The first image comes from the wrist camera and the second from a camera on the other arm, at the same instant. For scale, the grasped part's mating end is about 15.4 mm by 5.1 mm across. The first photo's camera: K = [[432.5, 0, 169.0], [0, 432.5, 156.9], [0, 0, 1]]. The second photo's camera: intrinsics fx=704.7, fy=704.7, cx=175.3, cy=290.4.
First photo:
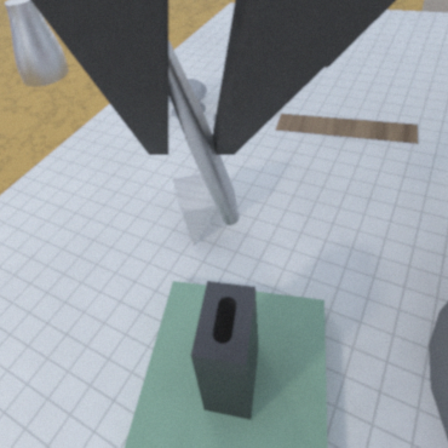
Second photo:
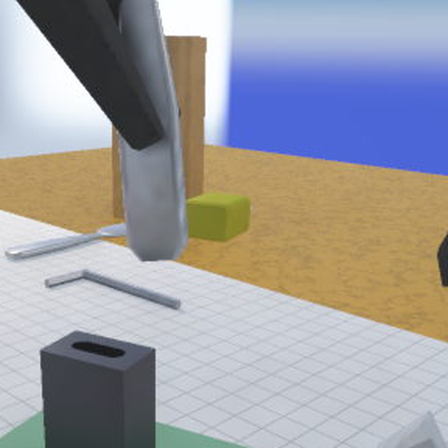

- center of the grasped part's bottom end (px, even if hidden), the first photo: [231, 211]
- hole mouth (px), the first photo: [224, 319]
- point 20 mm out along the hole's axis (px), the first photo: [219, 280]
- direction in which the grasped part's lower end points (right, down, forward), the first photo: [0.34, 0.65, 0.68]
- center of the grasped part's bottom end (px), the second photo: [159, 260]
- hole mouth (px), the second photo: [98, 349]
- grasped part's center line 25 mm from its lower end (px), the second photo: [150, 157]
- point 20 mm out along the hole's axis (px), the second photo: [96, 279]
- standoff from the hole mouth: 28.3 mm
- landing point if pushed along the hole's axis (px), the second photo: [158, 365]
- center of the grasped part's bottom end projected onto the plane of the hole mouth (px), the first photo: [236, 269]
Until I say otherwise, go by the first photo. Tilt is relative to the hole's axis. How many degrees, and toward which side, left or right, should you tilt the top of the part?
11 degrees, right
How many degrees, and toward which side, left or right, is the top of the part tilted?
11 degrees, left
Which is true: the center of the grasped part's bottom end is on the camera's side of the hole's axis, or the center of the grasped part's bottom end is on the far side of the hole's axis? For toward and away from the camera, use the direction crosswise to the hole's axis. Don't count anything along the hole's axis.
far side
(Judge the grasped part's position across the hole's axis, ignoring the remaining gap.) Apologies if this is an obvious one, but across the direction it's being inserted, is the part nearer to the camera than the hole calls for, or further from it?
further
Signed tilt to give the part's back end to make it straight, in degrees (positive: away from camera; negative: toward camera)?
+8°
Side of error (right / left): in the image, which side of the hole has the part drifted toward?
Right
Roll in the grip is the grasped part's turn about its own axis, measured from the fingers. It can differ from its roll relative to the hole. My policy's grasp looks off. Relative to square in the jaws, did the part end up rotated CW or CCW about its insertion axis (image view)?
CCW
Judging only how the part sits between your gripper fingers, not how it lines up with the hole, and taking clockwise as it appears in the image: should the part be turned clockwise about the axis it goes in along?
Yes
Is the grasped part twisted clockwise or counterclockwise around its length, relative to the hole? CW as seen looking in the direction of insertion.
counterclockwise
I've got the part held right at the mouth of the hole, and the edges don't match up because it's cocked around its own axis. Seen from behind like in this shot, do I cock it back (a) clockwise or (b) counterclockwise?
a
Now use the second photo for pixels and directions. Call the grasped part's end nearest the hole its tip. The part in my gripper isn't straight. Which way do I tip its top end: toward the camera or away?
Toward the camera.
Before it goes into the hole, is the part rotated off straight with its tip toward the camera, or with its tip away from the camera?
It's rotated with its tip toward the camera.
